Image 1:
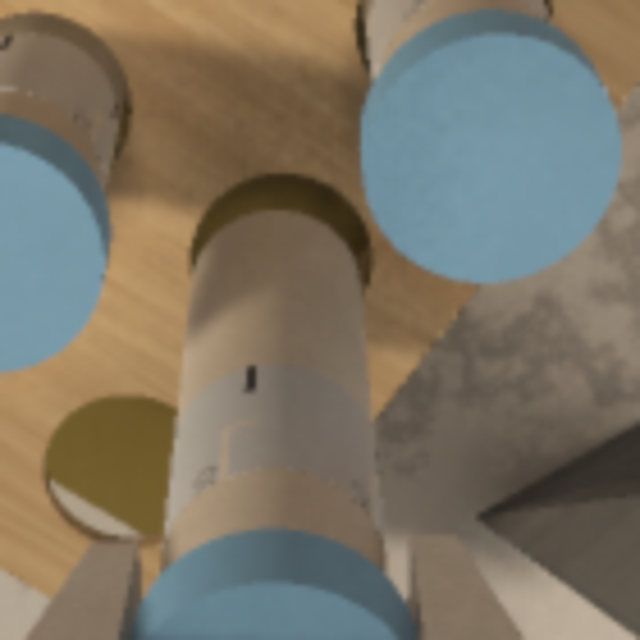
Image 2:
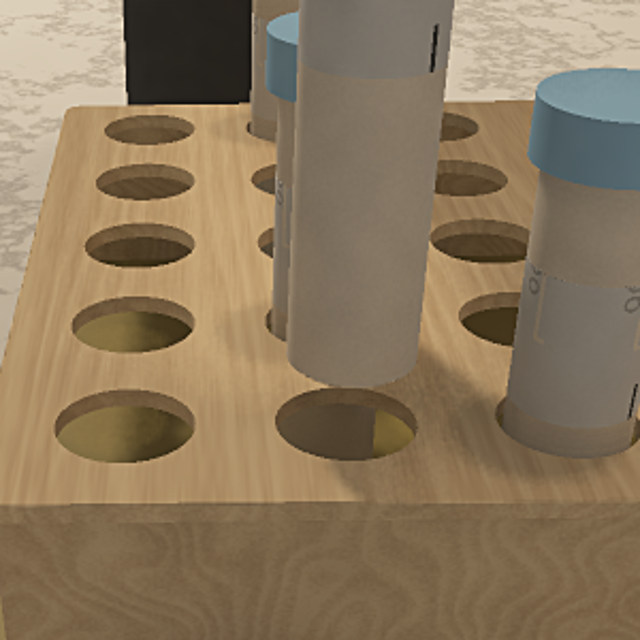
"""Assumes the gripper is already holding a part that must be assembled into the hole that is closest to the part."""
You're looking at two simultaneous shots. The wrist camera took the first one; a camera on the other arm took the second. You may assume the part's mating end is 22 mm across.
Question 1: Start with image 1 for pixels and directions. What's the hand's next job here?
It's lined up and straight, so slide it straight in.

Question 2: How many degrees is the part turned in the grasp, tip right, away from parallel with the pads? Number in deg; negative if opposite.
-0.3
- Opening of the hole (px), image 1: [280, 261]
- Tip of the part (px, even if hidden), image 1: [275, 288]
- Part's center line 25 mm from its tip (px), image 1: [274, 364]
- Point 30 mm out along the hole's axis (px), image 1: [279, 348]
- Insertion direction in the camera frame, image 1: [0.07, -0.50, 0.86]
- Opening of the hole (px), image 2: [346, 422]
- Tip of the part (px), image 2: [350, 359]
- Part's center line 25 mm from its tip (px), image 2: [360, 220]
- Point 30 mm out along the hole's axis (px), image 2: [356, 262]
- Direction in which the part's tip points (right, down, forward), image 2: [0.01, 0.82, 0.58]
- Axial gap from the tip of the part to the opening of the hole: 11.8 mm
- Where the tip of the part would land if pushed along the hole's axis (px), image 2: [346, 419]
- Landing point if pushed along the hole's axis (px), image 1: [275, 256]

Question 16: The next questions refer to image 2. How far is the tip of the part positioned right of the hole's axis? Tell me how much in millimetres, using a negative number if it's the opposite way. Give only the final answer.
+0.1
